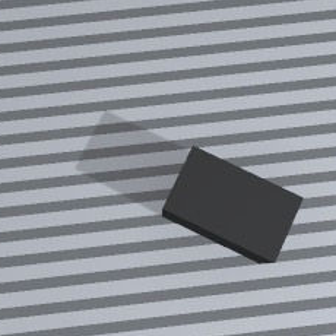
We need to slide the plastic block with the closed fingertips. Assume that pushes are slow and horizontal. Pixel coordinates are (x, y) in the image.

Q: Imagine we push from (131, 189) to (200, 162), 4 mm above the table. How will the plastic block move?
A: It slides, and turns clockwise by about 30° (seen from above).
